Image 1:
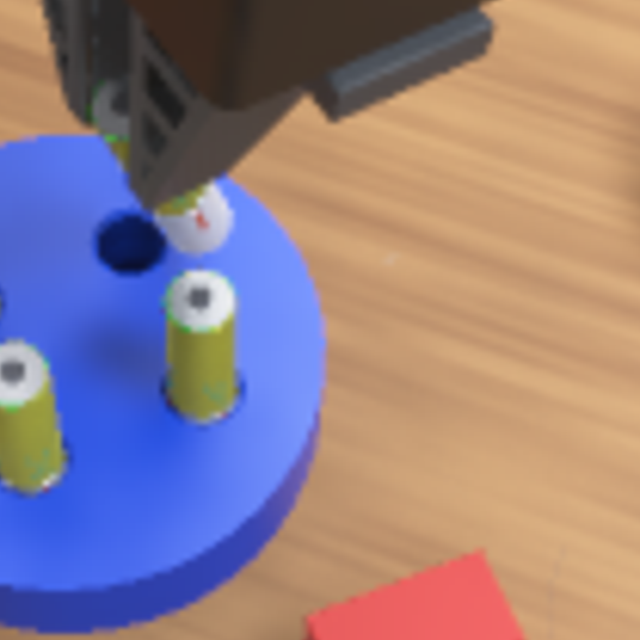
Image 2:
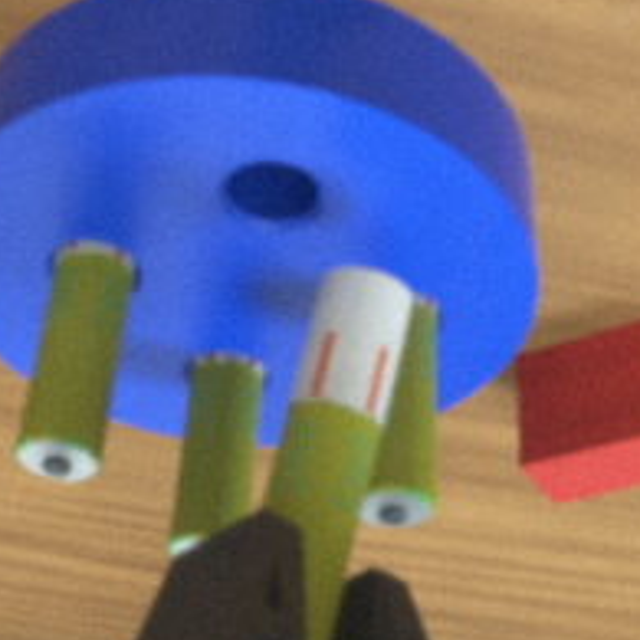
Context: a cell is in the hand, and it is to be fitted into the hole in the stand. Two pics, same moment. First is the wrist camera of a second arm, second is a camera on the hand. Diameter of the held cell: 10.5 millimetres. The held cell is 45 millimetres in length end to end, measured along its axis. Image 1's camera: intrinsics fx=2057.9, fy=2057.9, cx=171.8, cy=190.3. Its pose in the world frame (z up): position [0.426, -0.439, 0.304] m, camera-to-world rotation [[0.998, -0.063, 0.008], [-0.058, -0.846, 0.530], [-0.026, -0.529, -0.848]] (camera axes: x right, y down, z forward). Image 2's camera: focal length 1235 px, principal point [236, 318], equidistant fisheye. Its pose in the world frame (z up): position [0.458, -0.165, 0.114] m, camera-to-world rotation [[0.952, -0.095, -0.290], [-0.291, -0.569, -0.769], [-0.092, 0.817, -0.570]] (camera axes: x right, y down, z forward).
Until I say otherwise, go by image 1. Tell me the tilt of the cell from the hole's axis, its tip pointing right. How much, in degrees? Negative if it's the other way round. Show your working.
Tip at [199, 224]
30 mm back along its center line: [151, 147]
If it were straight, that would be at [196, 116]
The difference has a component of 46.5 px left
At about 7.0 px/mm, that's 46.5 / 7.0 = 6.6 mm
Its tail end leans asin(6.6 / 30) = 13° that way, so its tip points right
Answer: 13
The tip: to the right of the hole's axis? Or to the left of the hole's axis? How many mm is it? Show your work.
Tip at [199, 224], hole at [131, 241]
Gap along the axis ≈ 11.4 mm
Pushed straight in, it lands at [200, 260]
Its miss has a component of 68.0 px right
Scale that way ≈ 6.22 px/mm
Offset = 68.0 / 6.22 = 10.9 mm
Answer: 10.9 mm right
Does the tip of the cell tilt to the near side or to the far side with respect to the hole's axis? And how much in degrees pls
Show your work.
Tip at [199, 224]
30 mm back along its center line: [151, 147]
If it were straight, that would be at [196, 116]
The difference has a component of 24.1 px to the near side
At about 5.83 px/mm, that's 24.1 / 5.83 = 4.1 mm
Its tail end leans asin(4.1 / 30) = 8° that way, so its tip points to the far side
Answer: 8 deg to the far side
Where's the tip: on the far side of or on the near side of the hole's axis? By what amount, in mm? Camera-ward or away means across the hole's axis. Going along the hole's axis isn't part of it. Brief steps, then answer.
Image 1: tip at [199, 224], hole at [131, 241]
Image 2: tip at [367, 287], hole at [272, 197]
Let g be the gap along the axis, d the offset away from image 1's camera, and s the offset to the right in image 1
s ≈ 10.9 mm
In image 1 it looks 1.8 mm out along the axis: 0.51 g + 0.86 d - 0.03 s = 1.8
In image 2 it looks 9.0 mm out along the axis: 0.76 g - 0.61 d - 0.21 s = 9.0
Solving: g = 11.4 mm, d = -4.3 mm
Answer: 4.3 mm to the near side
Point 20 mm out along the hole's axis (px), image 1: [125, 175]
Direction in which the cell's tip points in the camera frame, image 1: [0.24, 0.38, 0.89]
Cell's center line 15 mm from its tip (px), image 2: [337, 408]
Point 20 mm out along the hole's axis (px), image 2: [258, 337]
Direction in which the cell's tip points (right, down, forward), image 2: [0.26, -0.89, 0.38]
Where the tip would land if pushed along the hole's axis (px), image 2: [370, 210]
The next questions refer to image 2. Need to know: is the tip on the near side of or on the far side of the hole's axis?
Far side
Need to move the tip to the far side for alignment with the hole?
No
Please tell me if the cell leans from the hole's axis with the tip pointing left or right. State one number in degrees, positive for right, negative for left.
10
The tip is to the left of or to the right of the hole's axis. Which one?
Right
